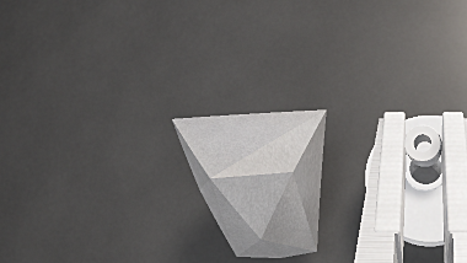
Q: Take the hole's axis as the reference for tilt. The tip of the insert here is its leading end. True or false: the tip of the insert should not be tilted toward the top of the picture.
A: True
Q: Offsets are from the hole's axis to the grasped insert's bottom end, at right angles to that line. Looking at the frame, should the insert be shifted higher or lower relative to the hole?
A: Higher
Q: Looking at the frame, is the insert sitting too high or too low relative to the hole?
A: Too low
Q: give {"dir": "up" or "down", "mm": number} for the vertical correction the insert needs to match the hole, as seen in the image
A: {"dir": "up", "mm": 4.5}
